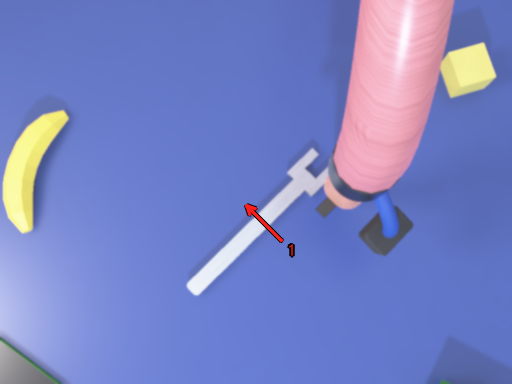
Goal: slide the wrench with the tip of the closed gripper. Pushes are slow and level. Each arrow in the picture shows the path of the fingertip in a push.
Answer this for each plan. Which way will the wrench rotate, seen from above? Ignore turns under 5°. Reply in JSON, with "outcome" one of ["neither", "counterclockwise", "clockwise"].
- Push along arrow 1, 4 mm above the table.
{"outcome": "clockwise"}
